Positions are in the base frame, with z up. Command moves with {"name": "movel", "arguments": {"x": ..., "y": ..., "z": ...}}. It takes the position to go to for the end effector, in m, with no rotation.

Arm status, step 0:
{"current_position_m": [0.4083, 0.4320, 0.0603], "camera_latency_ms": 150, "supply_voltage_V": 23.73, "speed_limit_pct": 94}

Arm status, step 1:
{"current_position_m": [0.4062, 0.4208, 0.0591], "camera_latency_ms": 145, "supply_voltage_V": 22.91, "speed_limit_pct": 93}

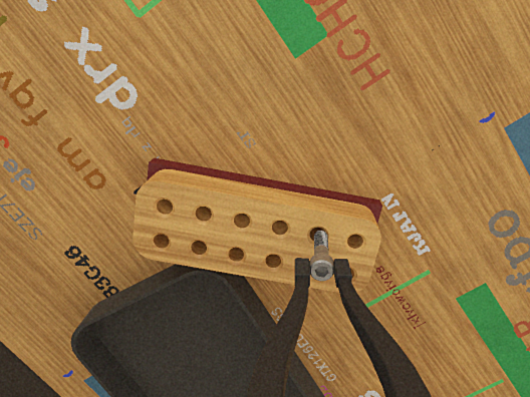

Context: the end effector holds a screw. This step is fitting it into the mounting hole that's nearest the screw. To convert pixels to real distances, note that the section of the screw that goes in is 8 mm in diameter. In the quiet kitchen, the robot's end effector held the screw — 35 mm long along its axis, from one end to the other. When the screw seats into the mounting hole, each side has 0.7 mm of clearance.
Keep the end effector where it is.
{"name": "movel", "arguments": {"x": 0.4062, "y": 0.4208, "z": 0.0591}}

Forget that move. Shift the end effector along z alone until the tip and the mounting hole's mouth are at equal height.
{"name": "movel", "arguments": {"x": 0.4062, "y": 0.4208, "z": 0.0588}}
